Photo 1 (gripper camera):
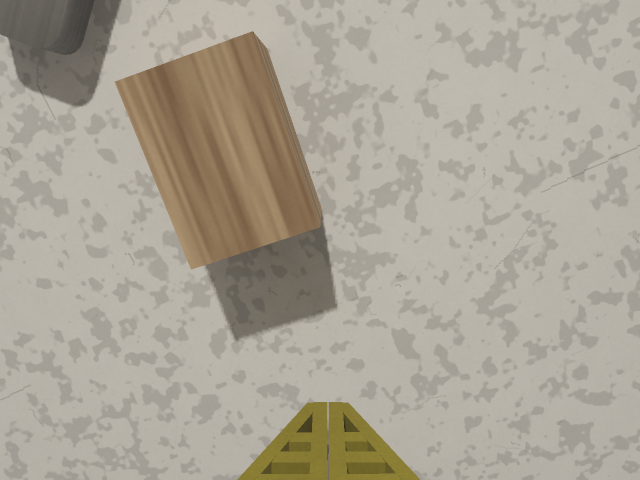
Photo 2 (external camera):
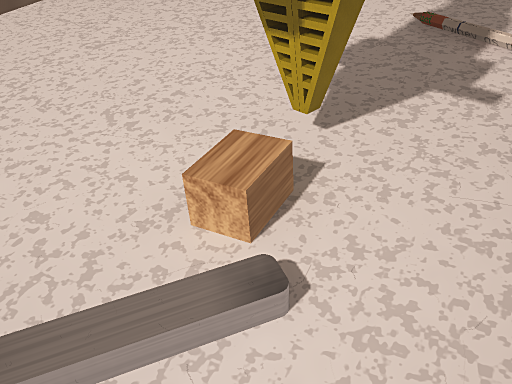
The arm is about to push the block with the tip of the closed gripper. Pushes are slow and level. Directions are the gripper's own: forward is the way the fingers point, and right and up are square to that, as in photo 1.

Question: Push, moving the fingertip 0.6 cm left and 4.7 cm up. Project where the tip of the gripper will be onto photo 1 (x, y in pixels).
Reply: (295, 210)

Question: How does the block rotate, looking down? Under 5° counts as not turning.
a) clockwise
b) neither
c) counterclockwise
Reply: c

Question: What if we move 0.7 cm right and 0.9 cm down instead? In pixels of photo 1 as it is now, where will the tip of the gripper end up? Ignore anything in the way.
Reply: (359, 456)
